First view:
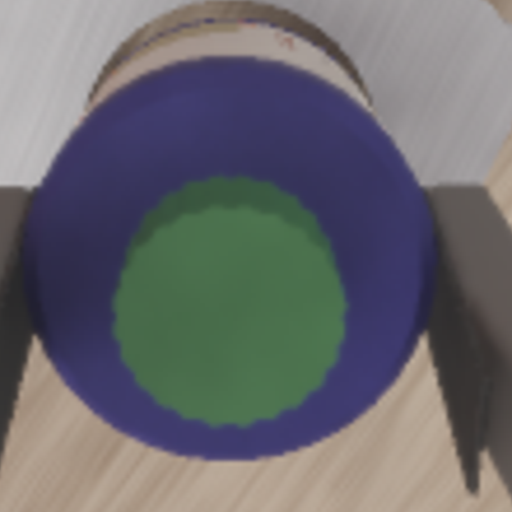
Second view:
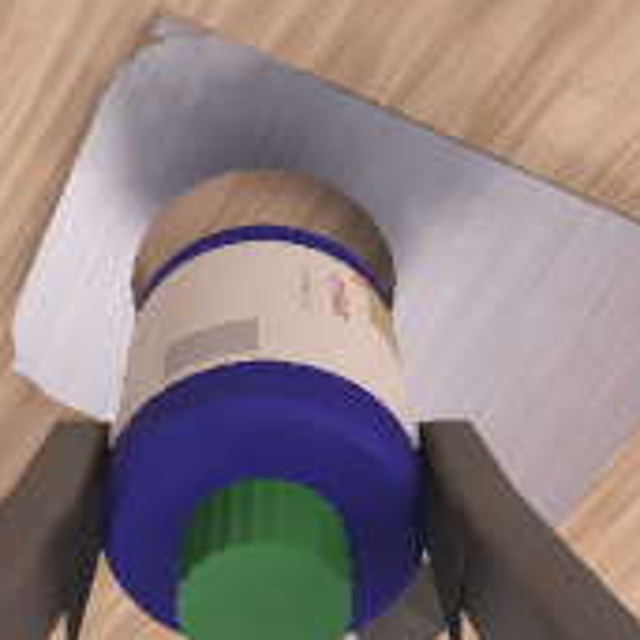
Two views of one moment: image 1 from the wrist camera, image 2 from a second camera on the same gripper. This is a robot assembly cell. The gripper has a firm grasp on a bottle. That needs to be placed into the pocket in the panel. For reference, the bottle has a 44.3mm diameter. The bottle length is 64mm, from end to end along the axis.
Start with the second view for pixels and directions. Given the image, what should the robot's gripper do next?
It's lined up and straight, so guide it straight in.
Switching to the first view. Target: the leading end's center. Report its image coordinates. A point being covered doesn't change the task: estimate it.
[229, 164]
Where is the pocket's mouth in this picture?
[229, 148]
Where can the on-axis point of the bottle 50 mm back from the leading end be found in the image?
[229, 270]
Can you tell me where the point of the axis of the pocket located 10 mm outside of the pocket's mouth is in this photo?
[229, 162]
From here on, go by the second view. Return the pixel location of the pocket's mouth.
[263, 290]
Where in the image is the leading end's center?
[263, 335]
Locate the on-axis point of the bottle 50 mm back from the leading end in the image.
[263, 532]
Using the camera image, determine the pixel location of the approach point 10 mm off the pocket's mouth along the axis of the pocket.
[263, 319]
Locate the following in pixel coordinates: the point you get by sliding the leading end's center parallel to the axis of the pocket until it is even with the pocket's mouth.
[263, 293]
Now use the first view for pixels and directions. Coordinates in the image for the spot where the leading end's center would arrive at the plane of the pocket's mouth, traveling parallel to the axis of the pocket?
[229, 144]
